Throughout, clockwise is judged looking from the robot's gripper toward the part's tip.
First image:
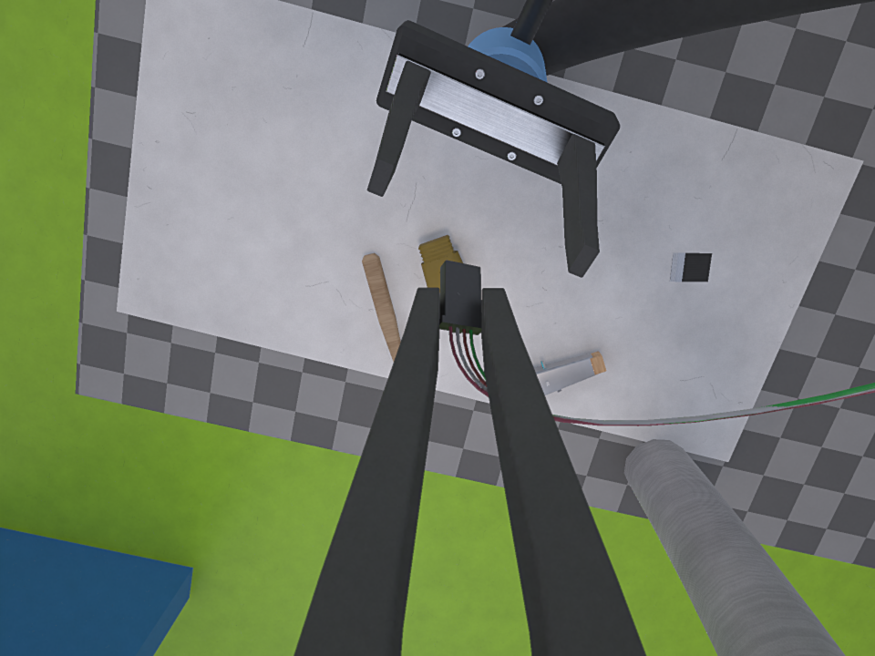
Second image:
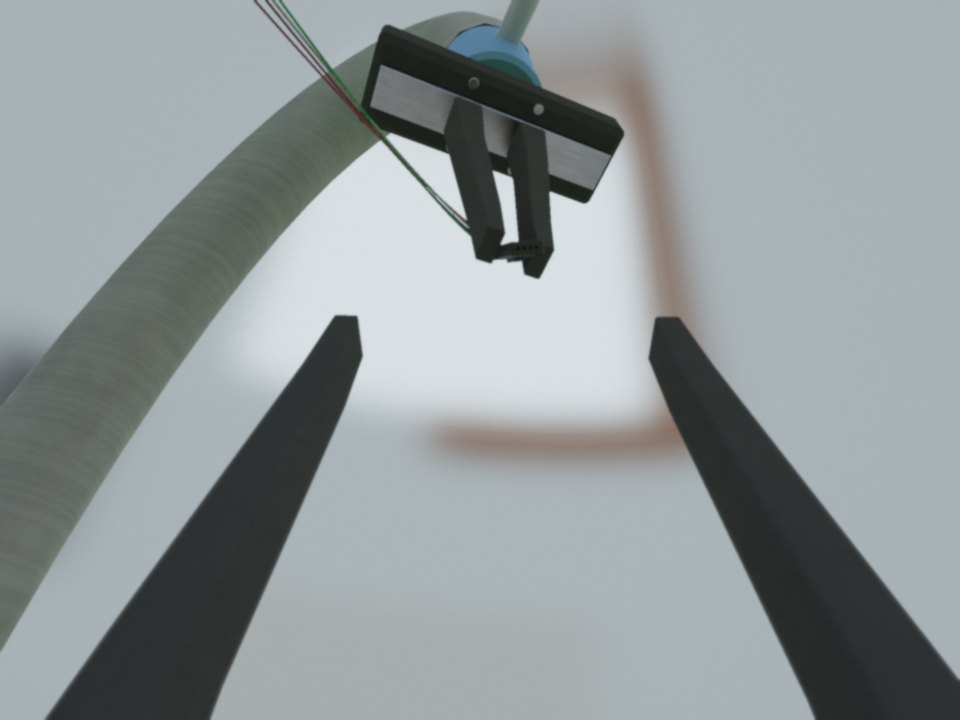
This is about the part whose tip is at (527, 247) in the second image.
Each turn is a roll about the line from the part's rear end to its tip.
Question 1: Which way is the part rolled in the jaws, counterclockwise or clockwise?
clockwise

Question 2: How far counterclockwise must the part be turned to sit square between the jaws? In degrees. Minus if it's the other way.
21
